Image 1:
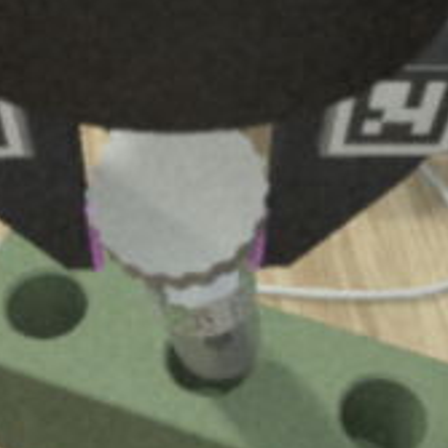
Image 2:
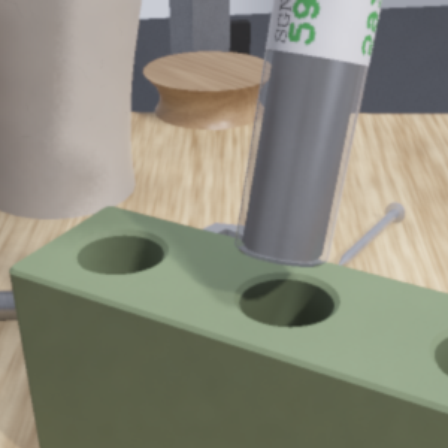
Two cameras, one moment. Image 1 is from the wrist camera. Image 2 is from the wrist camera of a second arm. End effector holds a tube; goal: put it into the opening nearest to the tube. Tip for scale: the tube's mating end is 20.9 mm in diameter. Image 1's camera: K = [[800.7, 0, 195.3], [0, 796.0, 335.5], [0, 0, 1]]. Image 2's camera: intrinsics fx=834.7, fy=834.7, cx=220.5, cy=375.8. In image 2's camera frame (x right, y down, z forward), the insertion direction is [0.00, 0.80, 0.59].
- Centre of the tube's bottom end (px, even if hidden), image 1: (218, 338)
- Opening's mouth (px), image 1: (209, 356)
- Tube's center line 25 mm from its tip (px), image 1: (209, 308)
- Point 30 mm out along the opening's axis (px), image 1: (212, 287)
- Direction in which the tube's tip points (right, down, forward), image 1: [0.10, 0.26, 0.96]
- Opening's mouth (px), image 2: (286, 298)
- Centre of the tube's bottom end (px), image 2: (280, 255)
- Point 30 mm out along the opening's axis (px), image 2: (293, 171)
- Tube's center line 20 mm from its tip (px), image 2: (297, 162)
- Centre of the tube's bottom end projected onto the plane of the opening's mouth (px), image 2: (278, 295)
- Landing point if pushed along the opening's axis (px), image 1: (216, 359)
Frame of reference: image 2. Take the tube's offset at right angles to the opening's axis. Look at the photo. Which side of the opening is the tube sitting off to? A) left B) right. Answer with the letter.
A
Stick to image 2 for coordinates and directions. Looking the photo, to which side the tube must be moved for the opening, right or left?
Right
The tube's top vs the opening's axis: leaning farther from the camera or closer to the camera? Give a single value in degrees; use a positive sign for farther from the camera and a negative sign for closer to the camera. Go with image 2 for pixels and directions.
+17
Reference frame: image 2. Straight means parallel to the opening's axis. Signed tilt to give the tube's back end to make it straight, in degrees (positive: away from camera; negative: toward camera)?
-17°
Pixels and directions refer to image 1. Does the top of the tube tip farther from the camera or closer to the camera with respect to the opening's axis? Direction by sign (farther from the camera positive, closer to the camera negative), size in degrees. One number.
-18
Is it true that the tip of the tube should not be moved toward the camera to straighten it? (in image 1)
No
